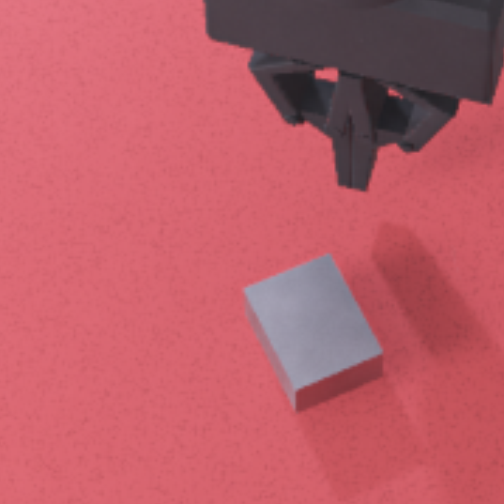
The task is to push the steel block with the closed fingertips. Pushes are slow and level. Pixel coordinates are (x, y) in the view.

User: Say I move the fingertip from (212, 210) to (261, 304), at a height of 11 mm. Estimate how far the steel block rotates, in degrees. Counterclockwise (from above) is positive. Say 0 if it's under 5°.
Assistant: 16
